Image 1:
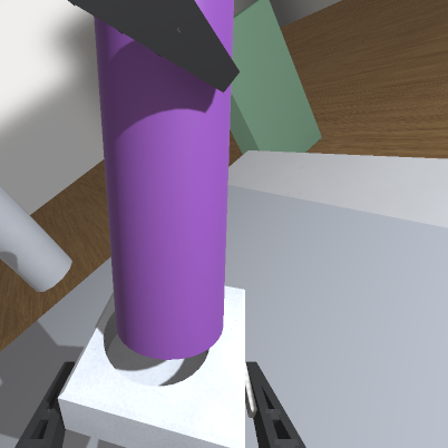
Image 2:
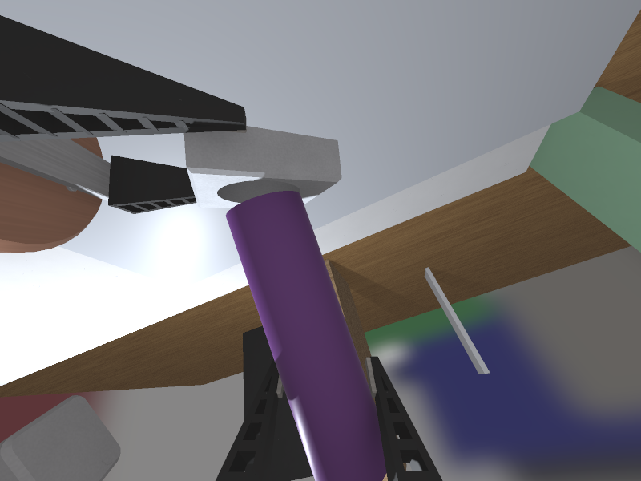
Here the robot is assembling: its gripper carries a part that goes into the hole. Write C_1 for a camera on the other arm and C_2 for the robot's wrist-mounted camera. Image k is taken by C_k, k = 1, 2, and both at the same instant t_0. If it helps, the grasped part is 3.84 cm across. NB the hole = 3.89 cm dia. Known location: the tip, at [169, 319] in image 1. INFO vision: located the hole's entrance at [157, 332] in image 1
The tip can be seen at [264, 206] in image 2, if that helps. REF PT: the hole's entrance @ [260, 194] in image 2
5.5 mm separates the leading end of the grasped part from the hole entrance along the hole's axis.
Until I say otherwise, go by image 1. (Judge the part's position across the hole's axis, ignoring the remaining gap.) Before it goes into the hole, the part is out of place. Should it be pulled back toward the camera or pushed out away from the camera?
Pulled back

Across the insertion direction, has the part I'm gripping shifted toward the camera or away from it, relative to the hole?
It has shifted away from the camera.

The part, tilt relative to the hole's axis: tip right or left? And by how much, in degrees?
right, 2.8°

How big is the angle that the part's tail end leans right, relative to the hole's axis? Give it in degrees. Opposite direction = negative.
-2.8

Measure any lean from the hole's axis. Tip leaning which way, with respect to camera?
Toward the camera.

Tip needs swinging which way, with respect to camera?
Away from the camera.

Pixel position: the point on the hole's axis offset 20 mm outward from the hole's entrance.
[157, 292]

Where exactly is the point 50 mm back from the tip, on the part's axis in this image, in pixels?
[166, 184]

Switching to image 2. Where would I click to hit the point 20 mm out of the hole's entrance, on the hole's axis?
[264, 234]

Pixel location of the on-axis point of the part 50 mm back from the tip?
[297, 300]

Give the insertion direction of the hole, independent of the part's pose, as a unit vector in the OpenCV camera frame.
[-0.10, -0.99, 0.06]

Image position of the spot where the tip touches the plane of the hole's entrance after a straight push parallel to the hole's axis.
[264, 196]

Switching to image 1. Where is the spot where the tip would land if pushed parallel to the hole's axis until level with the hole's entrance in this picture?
[168, 329]
